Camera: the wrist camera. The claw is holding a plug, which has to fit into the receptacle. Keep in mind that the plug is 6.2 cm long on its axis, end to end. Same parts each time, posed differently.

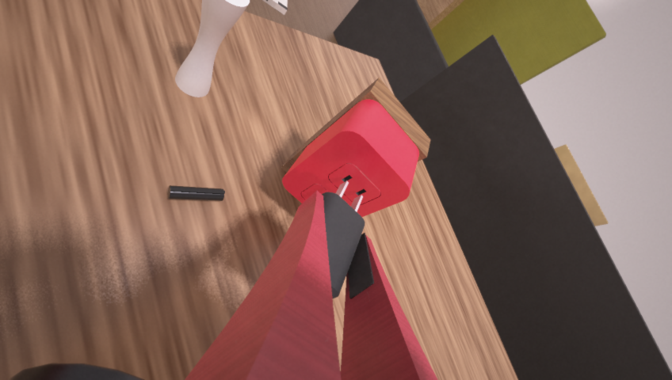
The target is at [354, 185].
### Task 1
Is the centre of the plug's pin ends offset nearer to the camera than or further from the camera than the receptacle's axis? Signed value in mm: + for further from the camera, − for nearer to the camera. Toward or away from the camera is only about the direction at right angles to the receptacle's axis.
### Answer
0.0
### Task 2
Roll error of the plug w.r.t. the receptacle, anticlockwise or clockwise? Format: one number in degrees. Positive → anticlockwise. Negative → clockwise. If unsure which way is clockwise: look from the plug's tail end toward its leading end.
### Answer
0
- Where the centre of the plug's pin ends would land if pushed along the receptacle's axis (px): [354, 185]
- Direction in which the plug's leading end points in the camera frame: [0.35, -0.67, 0.65]

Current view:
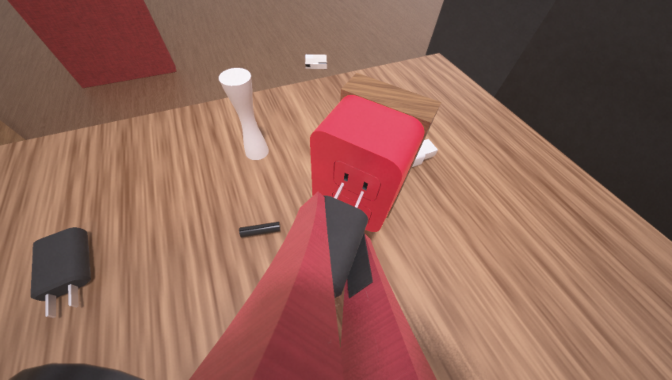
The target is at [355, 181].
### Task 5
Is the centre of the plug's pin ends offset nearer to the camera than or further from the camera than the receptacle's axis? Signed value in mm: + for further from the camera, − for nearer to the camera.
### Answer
4.6
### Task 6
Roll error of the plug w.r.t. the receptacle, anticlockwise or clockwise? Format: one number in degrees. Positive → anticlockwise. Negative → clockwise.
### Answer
-6
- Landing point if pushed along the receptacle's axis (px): [354, 186]
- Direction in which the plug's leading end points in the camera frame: [0.35, -0.67, 0.65]

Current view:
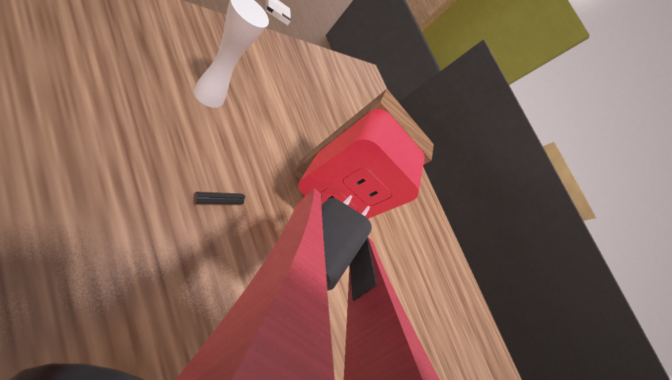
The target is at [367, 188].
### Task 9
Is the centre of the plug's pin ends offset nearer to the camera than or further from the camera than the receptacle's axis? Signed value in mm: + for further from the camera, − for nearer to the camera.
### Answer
-2.0
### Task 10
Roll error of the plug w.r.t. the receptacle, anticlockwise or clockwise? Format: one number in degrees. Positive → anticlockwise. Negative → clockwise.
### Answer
28
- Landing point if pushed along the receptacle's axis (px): [365, 185]
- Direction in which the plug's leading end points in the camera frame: [0.45, -0.39, 0.80]

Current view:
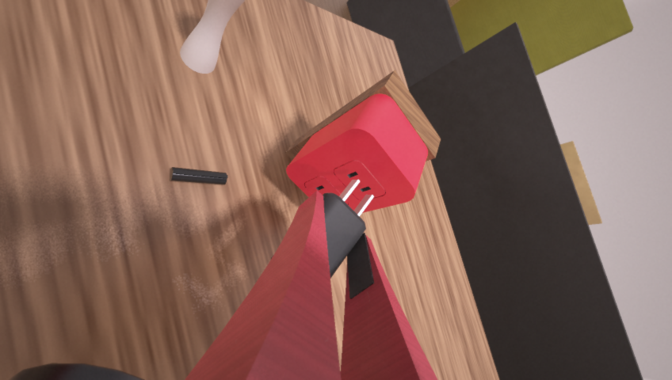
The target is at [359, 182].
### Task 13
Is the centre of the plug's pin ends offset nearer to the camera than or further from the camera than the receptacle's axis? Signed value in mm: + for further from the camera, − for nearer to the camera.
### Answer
-6.2
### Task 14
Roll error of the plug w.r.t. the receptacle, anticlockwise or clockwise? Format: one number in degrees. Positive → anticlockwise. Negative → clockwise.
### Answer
1
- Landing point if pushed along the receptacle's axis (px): [367, 178]
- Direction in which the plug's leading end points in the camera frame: [0.60, -0.74, 0.30]

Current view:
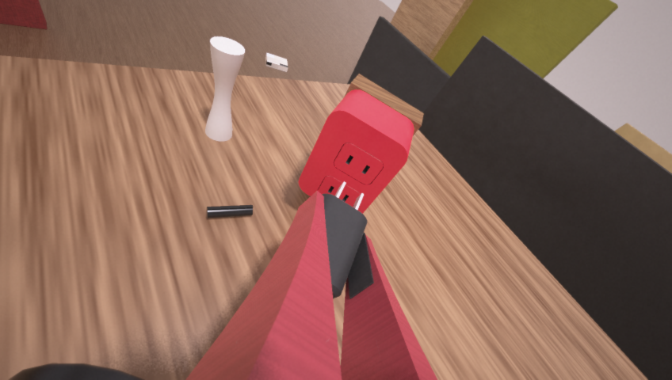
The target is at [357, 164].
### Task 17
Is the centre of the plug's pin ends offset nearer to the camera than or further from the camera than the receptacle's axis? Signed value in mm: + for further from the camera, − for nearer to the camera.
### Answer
2.1
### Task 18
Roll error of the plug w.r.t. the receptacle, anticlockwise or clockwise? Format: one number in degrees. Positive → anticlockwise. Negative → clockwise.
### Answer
-3
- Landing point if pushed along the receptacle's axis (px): [361, 169]
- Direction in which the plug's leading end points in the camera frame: [0.35, -0.67, 0.65]

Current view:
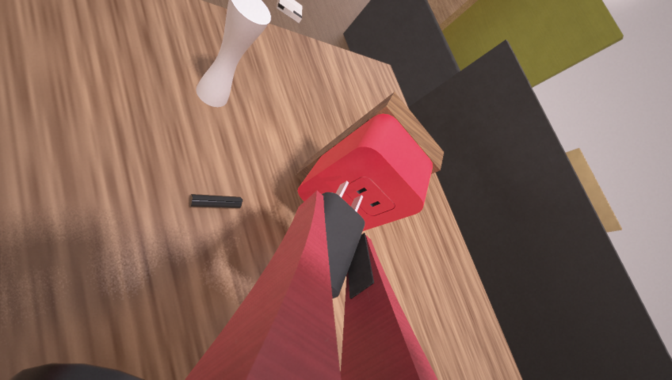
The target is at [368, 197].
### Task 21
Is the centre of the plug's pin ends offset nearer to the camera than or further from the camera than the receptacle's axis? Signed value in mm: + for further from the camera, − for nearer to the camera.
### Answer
-5.9
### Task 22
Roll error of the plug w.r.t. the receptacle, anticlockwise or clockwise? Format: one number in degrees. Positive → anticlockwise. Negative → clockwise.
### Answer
0
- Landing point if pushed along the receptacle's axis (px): [354, 184]
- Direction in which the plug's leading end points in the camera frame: [0.35, -0.67, 0.65]

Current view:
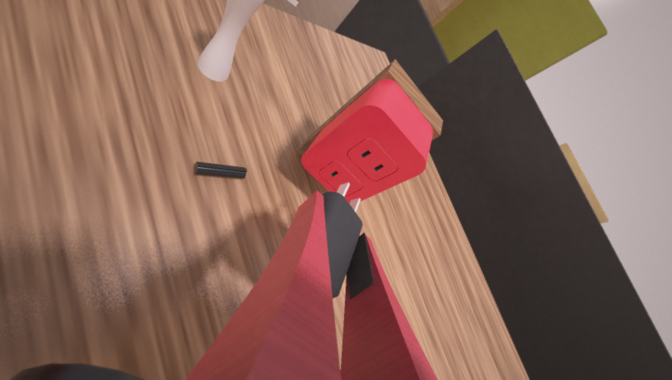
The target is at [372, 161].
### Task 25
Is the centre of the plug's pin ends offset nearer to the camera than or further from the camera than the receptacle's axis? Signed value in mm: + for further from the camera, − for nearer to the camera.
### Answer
8.0
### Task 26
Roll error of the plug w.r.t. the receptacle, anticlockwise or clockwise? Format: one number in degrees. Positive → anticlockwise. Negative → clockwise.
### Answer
-12
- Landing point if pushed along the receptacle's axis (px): [362, 166]
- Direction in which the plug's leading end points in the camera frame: [0.32, -0.63, 0.71]

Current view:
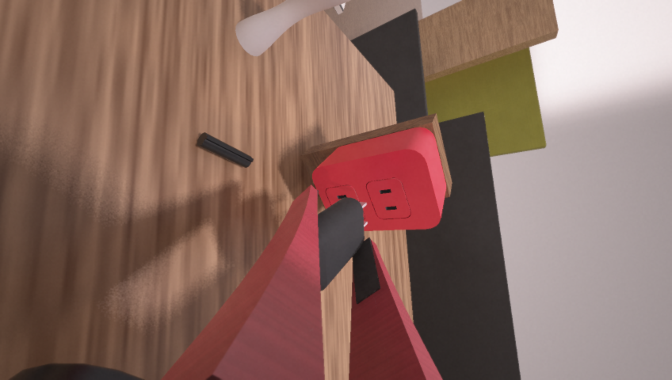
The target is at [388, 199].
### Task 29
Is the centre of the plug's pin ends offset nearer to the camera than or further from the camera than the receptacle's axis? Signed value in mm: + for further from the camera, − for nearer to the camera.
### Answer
8.6
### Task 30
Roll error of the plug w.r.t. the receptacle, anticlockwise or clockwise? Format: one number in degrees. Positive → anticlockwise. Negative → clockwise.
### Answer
-12
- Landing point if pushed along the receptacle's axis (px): [368, 201]
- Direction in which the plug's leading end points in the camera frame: [0.47, -0.27, 0.84]
